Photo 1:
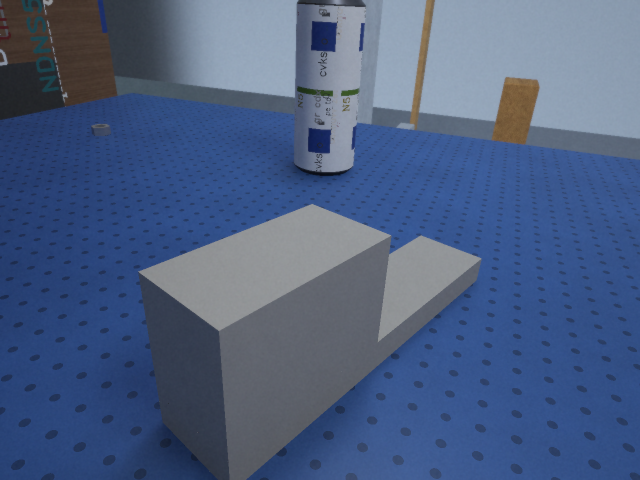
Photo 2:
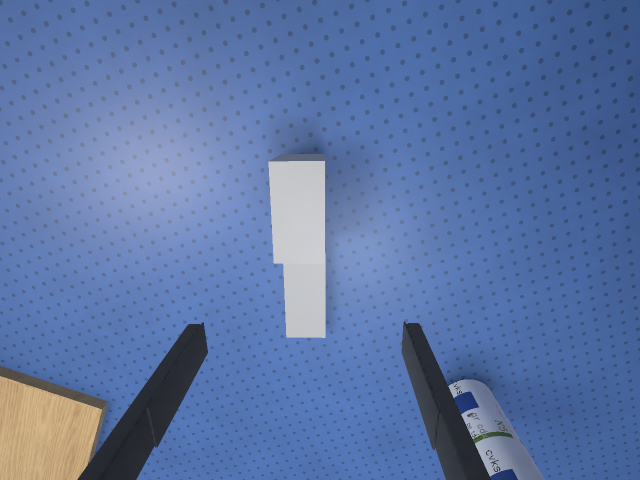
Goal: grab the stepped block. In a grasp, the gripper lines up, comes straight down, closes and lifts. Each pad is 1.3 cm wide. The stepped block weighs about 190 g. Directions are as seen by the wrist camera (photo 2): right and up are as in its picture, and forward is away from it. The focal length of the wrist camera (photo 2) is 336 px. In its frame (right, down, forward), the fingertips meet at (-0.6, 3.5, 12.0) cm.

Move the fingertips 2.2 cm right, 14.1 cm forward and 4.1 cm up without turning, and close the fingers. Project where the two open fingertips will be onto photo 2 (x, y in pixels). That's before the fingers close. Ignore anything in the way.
(295, 232) and (386, 230)

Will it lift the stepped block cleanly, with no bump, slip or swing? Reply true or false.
false

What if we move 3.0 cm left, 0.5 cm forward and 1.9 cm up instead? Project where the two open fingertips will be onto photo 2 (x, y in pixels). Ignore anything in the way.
(129, 283) and (316, 281)

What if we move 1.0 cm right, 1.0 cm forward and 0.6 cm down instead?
(240, 344) and (421, 344)

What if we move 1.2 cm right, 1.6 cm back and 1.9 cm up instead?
(226, 291) and (452, 290)

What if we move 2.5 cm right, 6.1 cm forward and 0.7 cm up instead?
(289, 291) and (420, 291)
